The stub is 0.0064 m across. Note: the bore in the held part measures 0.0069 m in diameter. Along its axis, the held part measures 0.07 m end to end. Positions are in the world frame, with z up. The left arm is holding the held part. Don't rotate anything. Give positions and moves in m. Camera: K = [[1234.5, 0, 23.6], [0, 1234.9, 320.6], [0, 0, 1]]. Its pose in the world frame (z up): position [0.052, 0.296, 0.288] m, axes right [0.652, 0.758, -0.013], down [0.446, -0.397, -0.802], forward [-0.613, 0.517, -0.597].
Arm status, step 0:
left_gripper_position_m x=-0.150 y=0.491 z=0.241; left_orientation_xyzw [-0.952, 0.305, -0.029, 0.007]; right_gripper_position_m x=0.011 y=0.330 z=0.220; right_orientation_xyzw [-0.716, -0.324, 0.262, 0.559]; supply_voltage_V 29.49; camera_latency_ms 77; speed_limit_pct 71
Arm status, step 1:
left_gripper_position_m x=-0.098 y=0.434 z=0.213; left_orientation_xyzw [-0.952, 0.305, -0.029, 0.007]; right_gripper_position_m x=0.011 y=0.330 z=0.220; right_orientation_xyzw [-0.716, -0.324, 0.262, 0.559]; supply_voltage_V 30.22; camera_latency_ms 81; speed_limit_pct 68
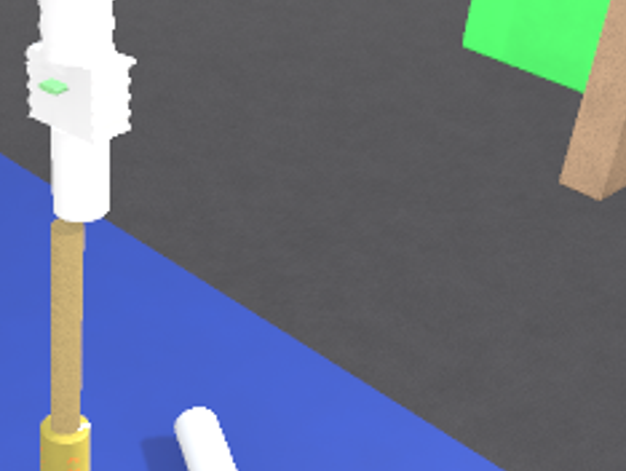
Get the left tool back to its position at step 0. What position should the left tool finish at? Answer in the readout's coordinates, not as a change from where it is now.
x=-0.150 y=0.491 z=0.241

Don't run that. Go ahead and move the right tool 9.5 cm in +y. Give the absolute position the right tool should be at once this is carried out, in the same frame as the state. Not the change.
x=0.011 y=0.425 z=0.220

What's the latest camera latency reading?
81 ms

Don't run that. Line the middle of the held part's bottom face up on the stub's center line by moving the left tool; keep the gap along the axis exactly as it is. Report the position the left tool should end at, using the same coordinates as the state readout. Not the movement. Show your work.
Now at x=-0.098 y=0.434 z=0.213
Move by x=-0.001 y=-0.003 z=0.000
x: -0.098 - 0.001 = -0.099
y: 0.434 - 0.003 = 0.431
z: 0.213 + 0.000 = 0.213
Answer: x=-0.099 y=0.431 z=0.213
